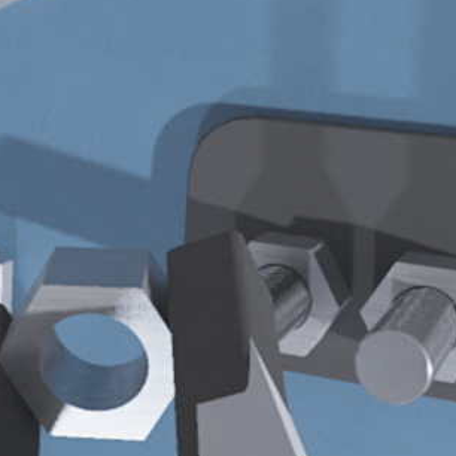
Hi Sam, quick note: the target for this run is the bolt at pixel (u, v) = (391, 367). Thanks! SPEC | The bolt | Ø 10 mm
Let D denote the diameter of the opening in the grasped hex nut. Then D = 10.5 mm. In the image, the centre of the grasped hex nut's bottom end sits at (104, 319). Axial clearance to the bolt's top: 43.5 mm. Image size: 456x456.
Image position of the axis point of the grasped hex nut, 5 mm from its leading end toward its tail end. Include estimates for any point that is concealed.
(98, 344)
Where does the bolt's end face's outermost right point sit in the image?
(430, 372)
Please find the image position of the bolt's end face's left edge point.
(354, 363)
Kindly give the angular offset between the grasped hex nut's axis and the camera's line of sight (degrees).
30
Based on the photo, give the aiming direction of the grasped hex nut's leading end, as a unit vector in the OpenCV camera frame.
[0.12, -0.33, 0.94]
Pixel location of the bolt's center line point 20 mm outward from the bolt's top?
(356, 417)
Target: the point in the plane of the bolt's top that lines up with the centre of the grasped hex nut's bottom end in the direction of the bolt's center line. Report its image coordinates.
(238, 238)
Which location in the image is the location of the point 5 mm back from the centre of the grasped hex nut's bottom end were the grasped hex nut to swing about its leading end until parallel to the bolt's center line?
(83, 331)
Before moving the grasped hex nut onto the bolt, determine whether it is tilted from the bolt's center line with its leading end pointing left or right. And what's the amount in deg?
16 deg left
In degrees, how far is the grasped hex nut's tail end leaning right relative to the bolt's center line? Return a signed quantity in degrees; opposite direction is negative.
16
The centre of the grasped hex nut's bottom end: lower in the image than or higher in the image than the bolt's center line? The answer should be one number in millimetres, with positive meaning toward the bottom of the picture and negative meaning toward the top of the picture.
-14.8
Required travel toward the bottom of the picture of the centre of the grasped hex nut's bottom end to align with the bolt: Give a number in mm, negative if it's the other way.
14.8
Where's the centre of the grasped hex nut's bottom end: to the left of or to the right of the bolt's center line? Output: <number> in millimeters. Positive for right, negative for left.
-20.2
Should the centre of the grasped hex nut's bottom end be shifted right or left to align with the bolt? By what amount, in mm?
20.2 mm right
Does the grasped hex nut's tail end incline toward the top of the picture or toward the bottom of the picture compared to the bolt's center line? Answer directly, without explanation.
Down
